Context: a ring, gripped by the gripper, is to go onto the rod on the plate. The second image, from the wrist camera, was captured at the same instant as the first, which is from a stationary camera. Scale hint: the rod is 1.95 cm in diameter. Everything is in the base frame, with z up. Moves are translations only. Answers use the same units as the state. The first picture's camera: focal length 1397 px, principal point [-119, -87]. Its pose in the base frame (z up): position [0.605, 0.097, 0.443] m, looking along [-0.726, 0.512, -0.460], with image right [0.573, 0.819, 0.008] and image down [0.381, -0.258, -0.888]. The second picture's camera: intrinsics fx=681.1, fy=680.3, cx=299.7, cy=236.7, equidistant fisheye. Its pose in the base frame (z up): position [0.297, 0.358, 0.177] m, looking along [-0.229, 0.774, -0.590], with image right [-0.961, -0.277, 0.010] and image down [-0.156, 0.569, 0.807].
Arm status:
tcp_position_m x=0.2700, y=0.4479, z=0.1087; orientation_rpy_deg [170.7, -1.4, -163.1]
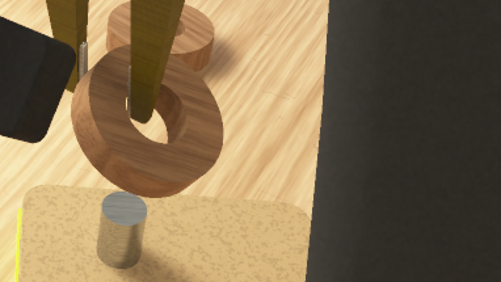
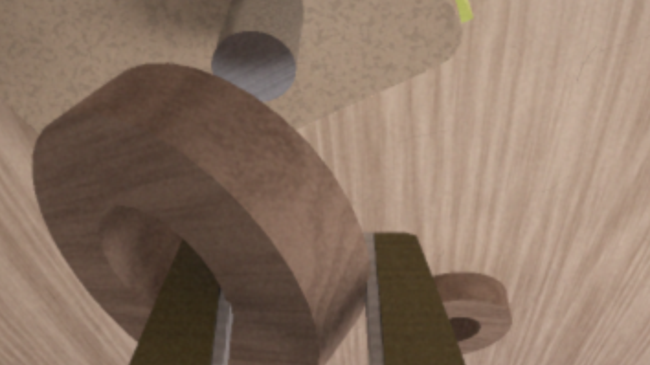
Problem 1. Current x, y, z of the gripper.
x=0.2700, y=0.4479, z=0.1087
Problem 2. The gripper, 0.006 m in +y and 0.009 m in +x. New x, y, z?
x=0.2790, y=0.4539, z=0.1087
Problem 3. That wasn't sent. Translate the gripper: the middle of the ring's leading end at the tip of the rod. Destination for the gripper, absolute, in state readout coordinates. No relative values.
x=0.2644, y=0.4515, z=0.0619
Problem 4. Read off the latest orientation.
[170.7, -1.4, -163.1]
